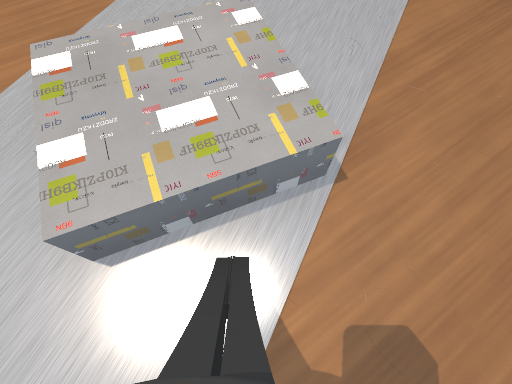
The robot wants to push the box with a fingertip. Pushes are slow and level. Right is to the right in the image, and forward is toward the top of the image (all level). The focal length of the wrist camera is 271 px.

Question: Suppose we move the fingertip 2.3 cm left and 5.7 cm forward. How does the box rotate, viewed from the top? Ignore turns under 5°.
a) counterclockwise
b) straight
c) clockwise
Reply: b
